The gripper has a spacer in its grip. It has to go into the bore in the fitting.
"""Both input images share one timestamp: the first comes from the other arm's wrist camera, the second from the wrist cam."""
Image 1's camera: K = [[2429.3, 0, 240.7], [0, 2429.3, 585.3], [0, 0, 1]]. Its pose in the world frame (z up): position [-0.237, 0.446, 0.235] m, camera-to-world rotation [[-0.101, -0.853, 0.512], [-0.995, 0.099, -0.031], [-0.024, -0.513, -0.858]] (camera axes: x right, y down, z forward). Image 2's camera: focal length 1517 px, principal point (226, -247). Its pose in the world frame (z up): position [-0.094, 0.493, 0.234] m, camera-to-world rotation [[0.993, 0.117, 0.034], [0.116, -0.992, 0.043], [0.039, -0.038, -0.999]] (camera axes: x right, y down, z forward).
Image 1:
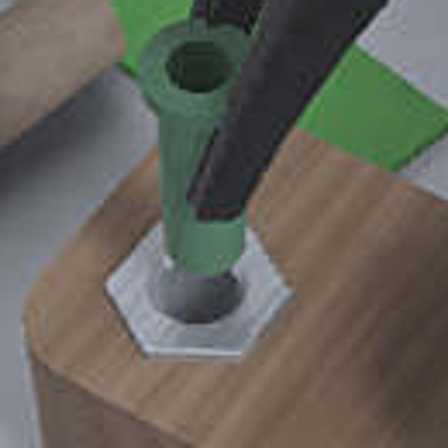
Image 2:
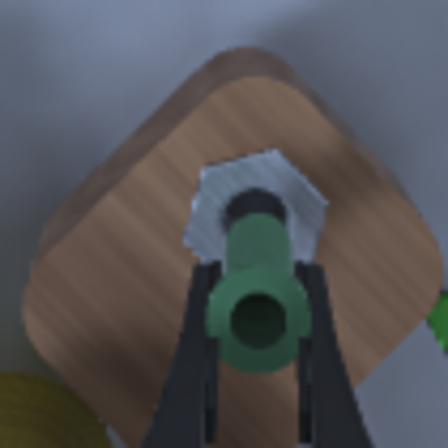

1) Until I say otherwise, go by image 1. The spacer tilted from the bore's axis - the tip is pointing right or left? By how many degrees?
0.8° left
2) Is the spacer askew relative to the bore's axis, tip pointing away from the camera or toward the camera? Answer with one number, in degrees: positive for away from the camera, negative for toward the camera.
+3.5
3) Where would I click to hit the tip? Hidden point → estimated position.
(204, 241)
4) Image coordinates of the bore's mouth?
(197, 285)
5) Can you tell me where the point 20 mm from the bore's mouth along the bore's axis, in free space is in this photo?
(189, 161)
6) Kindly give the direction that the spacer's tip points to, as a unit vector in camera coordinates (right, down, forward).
[0.01, 0.46, 0.89]
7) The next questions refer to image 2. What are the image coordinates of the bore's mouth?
(256, 223)
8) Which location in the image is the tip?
(258, 247)
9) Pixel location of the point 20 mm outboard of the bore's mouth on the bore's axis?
(266, 268)
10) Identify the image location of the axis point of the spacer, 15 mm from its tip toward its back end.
(258, 283)
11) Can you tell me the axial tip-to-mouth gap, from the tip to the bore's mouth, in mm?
7.2
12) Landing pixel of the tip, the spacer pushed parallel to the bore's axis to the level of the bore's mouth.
(255, 231)
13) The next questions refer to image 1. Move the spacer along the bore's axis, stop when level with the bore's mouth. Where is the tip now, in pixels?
(207, 284)
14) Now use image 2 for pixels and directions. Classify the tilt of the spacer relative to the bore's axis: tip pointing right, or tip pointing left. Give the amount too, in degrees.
3.5° right
